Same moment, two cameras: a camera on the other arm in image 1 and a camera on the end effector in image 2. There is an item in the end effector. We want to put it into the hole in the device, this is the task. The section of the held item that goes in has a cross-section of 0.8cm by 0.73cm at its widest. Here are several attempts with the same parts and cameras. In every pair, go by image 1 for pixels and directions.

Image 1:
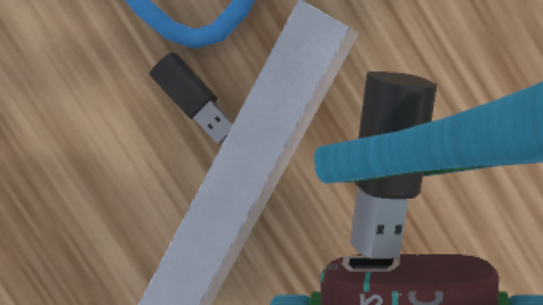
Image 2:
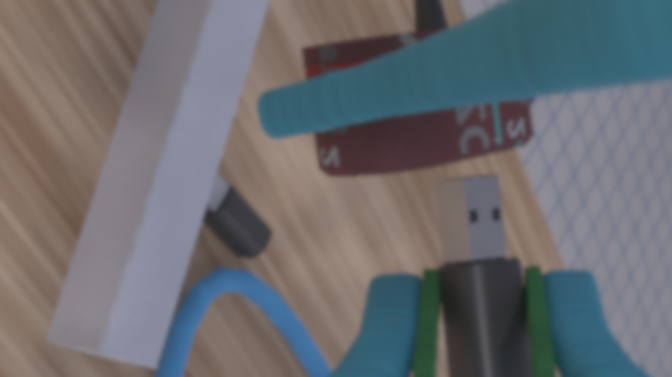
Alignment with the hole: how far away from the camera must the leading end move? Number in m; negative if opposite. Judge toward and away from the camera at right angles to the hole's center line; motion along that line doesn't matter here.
0.0047

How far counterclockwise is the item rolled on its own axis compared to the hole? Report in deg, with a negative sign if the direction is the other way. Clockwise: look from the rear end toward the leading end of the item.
25

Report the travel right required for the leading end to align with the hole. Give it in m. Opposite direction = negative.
-0.0012

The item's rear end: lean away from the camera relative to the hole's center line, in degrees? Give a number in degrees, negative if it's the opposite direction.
-6

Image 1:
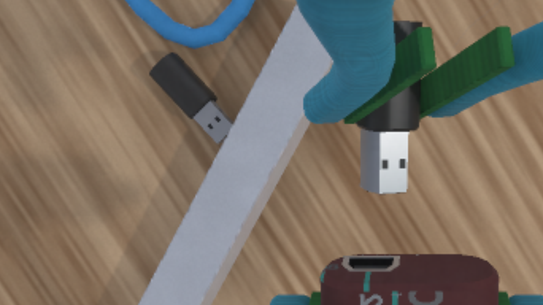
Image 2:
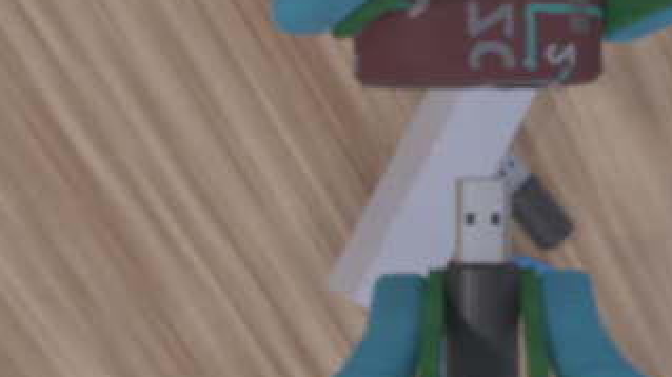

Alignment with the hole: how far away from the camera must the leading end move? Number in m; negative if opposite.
-0.0071

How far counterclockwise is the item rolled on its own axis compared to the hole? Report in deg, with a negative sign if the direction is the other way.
23

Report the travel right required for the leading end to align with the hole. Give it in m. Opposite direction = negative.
-0.0030

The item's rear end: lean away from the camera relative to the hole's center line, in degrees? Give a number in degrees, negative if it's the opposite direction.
0
